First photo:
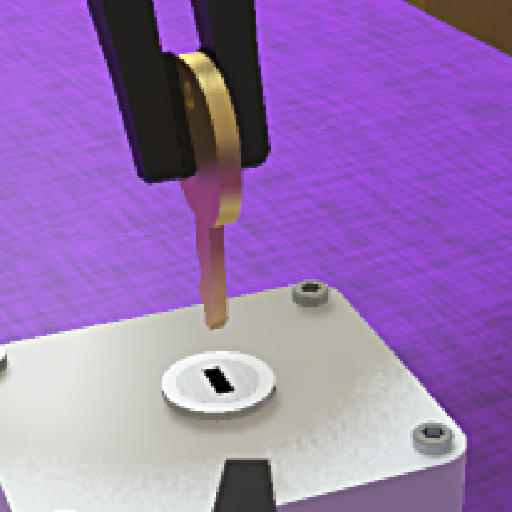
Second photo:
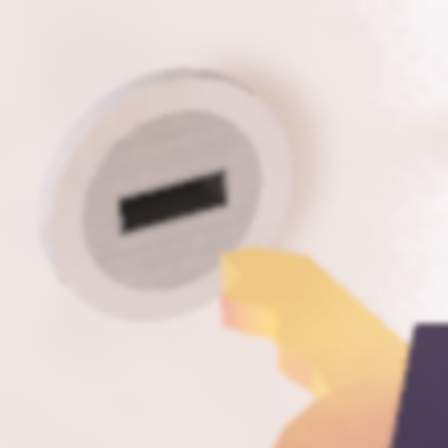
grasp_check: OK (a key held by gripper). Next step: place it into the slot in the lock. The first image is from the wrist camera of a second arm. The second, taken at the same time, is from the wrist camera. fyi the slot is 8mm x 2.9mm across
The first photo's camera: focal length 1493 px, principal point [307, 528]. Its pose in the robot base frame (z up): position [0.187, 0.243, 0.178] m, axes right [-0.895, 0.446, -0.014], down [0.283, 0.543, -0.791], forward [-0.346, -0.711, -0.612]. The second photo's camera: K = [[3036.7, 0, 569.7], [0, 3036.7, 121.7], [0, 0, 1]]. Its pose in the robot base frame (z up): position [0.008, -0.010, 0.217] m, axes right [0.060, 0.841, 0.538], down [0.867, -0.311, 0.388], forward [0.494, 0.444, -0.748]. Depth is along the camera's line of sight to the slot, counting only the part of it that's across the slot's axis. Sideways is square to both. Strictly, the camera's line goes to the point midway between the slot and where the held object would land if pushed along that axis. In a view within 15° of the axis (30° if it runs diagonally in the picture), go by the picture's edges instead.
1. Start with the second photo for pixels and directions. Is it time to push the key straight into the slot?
Yes. It's lined up and straight, so push it straight in.
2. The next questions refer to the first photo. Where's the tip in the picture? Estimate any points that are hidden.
[214, 325]
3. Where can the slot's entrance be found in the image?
[218, 380]
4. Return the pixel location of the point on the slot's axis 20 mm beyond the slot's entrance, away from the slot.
[211, 267]
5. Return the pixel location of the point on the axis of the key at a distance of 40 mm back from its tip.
[198, 74]
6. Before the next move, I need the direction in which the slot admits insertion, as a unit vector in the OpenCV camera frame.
[0.01, 0.79, 0.61]
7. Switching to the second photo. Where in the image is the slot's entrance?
[173, 201]
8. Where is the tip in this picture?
[236, 265]
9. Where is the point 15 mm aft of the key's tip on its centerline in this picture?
[350, 369]
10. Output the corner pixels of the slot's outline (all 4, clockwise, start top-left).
[117, 198], [225, 168], [227, 205], [120, 236]
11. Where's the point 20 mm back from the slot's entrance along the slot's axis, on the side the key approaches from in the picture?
[314, 333]
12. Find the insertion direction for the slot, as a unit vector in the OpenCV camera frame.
[-0.54, -0.39, 0.75]
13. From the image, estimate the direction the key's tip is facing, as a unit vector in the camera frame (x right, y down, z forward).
[-0.54, -0.39, 0.74]
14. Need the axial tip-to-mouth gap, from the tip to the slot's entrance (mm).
9.9 mm
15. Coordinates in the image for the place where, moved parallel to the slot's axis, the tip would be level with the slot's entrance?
[169, 202]
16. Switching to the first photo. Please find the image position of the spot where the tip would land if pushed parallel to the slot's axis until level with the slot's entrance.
[217, 379]
